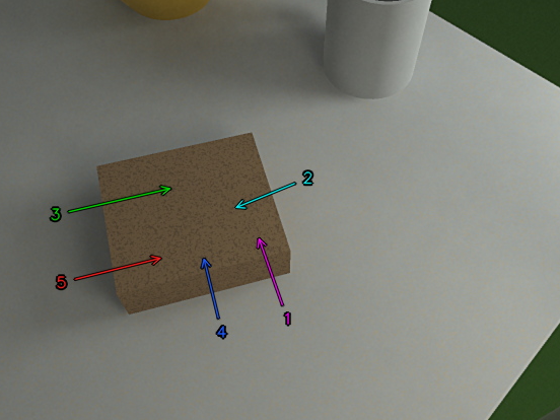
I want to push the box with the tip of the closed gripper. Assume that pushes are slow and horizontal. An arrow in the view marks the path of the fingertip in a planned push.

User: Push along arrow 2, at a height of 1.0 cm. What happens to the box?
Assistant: It slides along with almost no turn.
